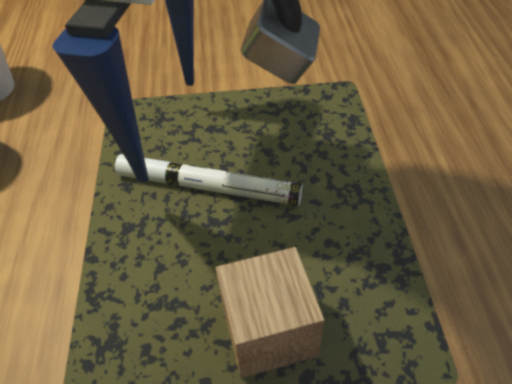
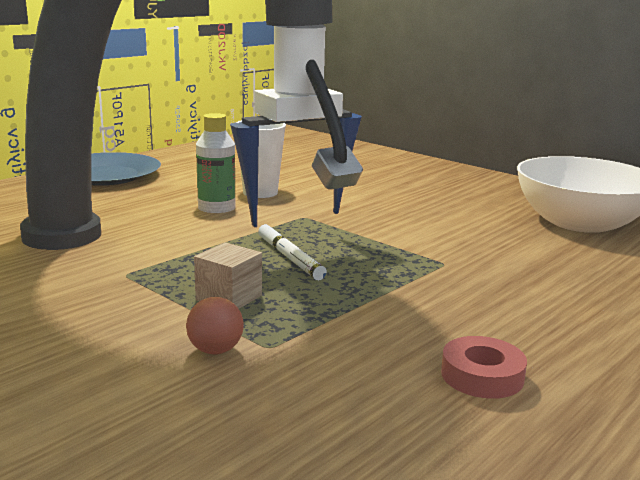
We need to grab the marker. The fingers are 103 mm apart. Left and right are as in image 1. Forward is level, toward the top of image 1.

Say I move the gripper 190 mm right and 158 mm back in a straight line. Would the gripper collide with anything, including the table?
Yes.
